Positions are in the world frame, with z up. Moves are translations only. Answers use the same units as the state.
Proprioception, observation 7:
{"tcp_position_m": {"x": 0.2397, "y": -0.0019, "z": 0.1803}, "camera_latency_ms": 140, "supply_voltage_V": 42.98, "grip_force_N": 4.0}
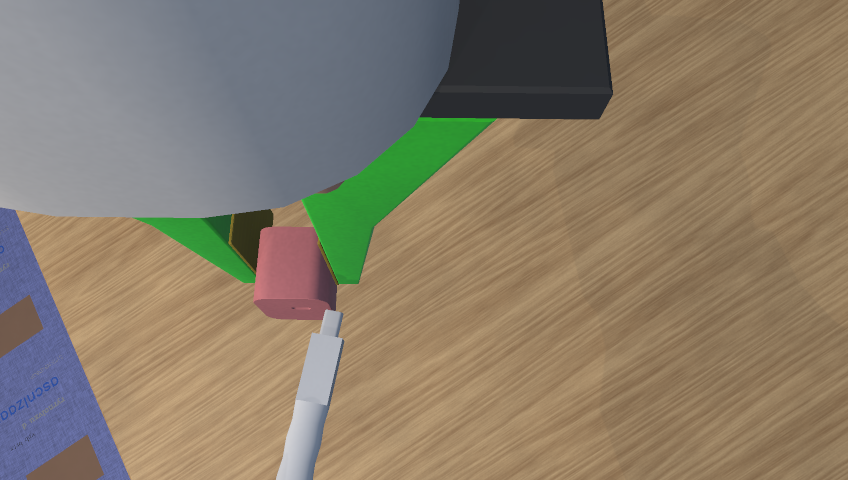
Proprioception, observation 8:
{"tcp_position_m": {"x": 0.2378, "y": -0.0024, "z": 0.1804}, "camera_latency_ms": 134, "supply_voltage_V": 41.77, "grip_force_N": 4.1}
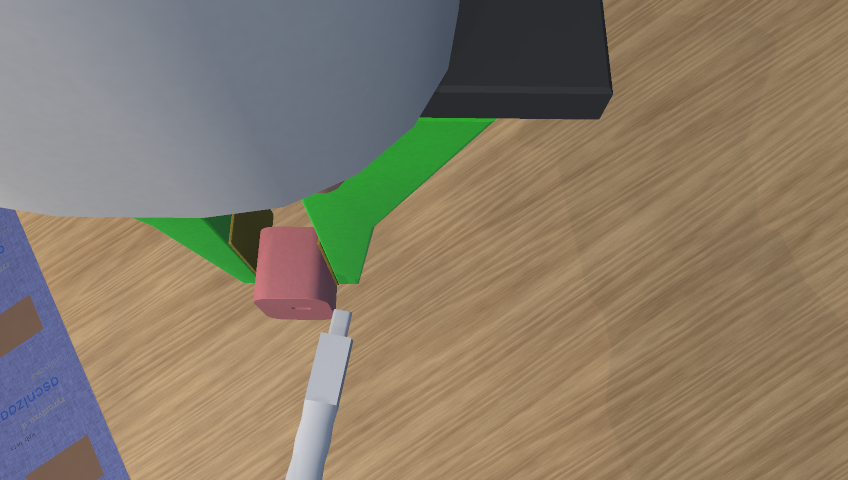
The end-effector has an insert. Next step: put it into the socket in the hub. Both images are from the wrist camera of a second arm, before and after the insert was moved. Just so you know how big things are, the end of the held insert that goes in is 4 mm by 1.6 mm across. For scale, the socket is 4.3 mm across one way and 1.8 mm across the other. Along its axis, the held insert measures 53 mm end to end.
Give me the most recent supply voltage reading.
41.77 V
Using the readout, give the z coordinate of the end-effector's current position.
0.1804
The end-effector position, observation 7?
{"x": 0.2397, "y": -0.0019, "z": 0.1803}
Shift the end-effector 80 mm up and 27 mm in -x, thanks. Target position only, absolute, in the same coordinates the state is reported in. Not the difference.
{"x": 0.2108, "y": -0.0024, "z": 0.2604}
